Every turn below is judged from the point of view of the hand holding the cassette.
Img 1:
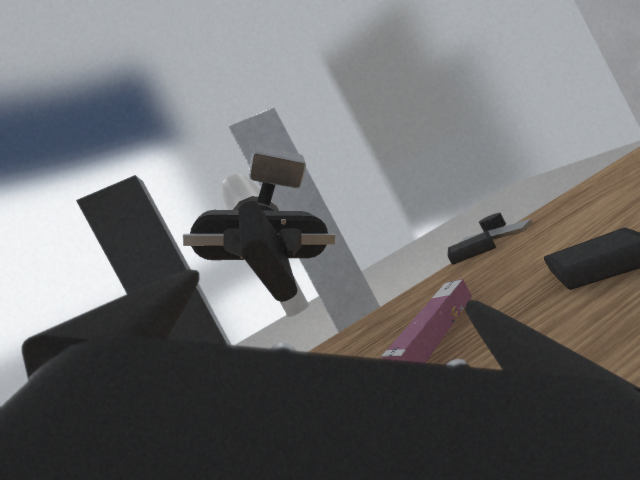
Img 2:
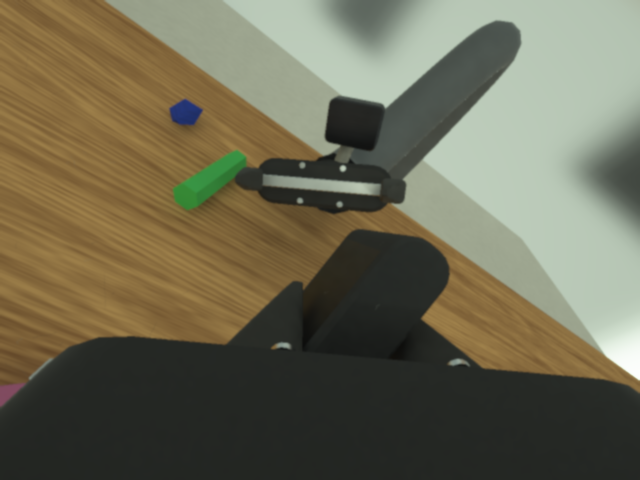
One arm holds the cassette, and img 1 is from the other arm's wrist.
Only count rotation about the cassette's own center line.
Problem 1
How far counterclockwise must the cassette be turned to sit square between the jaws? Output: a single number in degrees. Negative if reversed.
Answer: 31.8

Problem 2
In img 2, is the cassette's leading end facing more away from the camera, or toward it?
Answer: away

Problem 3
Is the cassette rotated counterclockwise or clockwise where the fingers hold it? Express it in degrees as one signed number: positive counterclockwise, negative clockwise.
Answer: -31.8

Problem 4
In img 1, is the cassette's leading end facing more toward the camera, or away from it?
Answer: toward
